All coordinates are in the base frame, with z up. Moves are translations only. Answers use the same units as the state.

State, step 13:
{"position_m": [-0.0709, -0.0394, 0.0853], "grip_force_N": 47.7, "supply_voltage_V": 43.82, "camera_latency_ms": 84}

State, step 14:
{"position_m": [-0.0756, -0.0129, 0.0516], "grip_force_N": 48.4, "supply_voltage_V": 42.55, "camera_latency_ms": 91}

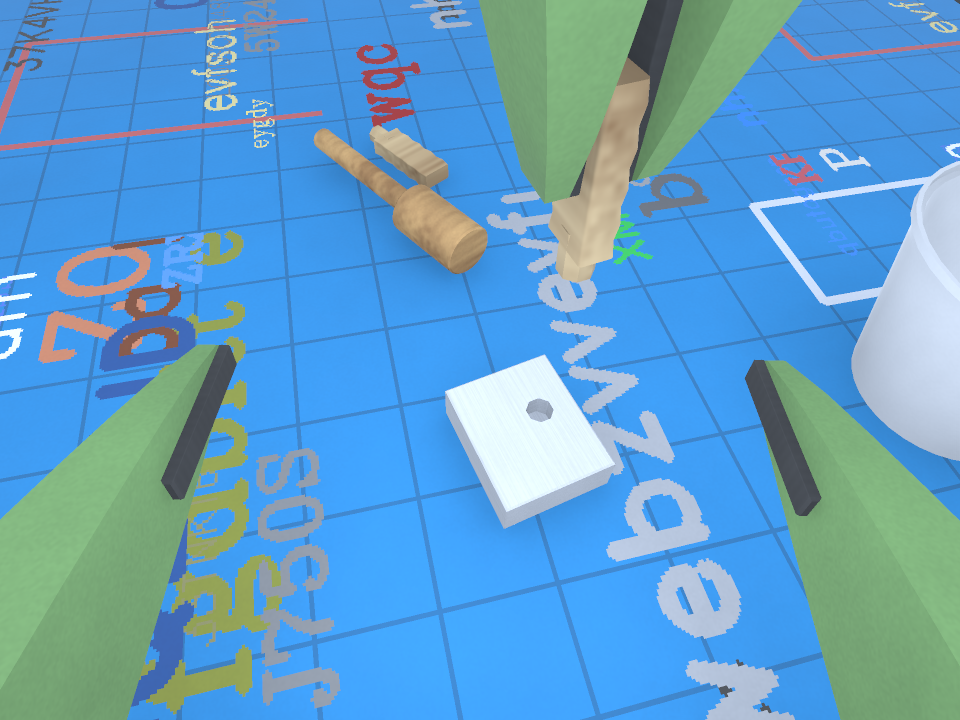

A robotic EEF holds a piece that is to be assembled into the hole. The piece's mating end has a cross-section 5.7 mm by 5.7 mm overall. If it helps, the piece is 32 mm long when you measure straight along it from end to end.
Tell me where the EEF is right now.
[-0.0756, -0.0129, 0.0516]
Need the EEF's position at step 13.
[-0.0709, -0.0394, 0.0853]
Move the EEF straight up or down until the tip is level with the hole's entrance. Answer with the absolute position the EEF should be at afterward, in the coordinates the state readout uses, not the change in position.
[-0.0756, -0.0129, 0.0005]
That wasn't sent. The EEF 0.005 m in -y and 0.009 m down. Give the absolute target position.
[-0.0756, -0.0179, 0.0426]
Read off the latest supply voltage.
42.55 V
